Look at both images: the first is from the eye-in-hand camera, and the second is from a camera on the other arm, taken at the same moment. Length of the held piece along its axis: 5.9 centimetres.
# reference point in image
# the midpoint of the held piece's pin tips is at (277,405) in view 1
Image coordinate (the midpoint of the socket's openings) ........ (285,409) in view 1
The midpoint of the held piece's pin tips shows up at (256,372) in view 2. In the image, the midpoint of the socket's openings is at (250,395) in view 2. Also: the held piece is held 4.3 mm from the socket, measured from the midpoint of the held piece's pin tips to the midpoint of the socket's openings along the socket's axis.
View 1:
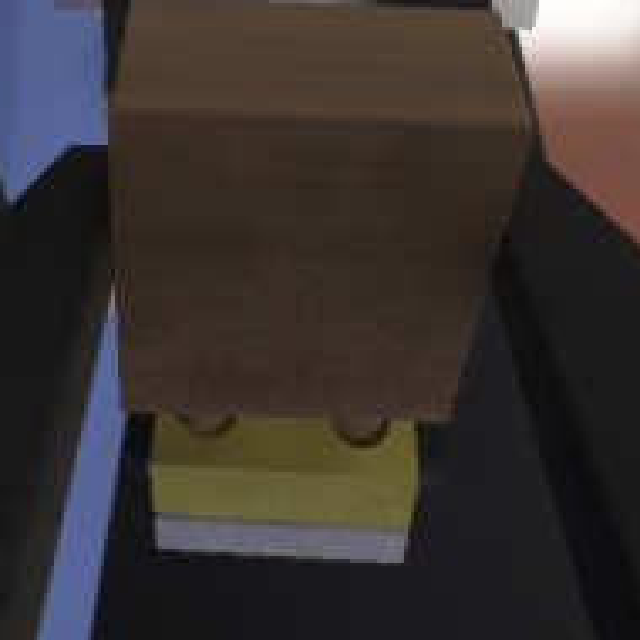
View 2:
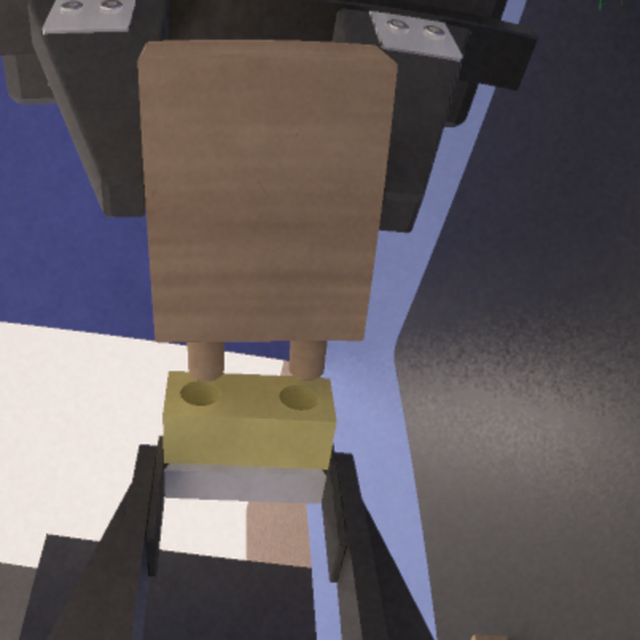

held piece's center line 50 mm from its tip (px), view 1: (310,125)
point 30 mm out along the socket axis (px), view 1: (292,263)
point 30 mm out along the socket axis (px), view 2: (261,252)
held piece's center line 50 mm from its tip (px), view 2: (264,106)
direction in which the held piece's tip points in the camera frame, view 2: [-0.01, 0.72, 0.70]
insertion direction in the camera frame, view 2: [-0.05, 0.72, 0.70]
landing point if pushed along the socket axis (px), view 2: (255,390)
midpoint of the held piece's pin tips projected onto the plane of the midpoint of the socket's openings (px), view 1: (276,423)

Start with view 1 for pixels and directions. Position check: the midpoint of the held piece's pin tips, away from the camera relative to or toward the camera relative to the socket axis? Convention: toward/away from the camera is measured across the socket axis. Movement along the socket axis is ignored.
toward

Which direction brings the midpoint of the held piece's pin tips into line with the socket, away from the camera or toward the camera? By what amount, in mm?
away, 2 mm

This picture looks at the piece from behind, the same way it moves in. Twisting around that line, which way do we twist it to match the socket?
Clockwise.

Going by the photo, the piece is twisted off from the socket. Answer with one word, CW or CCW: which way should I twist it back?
CW

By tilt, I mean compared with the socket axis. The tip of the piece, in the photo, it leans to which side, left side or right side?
left

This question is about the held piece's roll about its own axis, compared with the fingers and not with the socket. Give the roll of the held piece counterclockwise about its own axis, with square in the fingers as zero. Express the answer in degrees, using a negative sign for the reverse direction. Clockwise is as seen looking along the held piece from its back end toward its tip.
0.0
